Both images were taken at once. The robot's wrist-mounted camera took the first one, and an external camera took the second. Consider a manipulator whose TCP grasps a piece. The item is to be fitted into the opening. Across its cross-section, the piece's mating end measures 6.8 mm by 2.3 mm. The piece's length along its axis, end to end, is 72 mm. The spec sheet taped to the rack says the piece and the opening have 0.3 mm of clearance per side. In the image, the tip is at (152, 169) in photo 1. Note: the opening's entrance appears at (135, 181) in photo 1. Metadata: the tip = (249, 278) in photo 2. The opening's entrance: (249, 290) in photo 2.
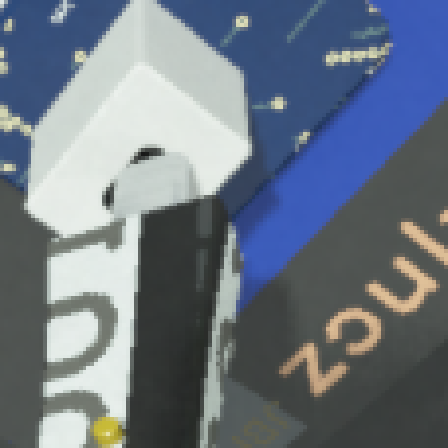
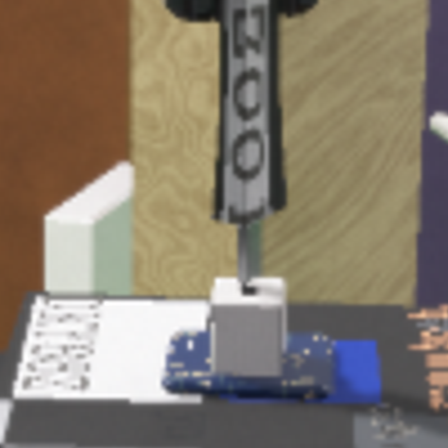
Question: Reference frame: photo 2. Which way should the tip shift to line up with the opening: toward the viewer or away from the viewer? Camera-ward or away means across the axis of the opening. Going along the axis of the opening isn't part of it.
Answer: Toward
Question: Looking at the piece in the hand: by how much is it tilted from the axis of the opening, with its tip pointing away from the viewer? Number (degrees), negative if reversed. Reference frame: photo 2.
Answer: 4
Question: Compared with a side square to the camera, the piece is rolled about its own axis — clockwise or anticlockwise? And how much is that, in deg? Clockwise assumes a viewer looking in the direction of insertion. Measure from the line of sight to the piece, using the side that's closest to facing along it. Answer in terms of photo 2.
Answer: Can't tell exactly from this view: probably between 73 degrees clockwise and 16 degrees clockwise. I'd look again from closer, or from another side.
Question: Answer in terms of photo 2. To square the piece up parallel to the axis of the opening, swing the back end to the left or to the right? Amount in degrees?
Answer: 1 degree right
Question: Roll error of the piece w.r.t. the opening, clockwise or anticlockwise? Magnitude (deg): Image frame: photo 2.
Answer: 32 degrees clockwise
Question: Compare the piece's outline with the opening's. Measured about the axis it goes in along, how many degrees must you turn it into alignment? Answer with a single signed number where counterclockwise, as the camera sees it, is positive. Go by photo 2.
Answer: +32 degrees
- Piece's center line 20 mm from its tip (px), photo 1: (140, 310)
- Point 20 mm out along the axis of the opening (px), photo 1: (134, 311)
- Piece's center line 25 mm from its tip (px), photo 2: (250, 148)
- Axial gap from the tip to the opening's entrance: 1 mm
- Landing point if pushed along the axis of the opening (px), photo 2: (249, 286)
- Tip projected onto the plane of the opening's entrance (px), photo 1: (152, 161)
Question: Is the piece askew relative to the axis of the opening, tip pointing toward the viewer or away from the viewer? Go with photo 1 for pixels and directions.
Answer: Toward
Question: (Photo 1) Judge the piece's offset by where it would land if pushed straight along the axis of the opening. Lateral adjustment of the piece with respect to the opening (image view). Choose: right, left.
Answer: Left
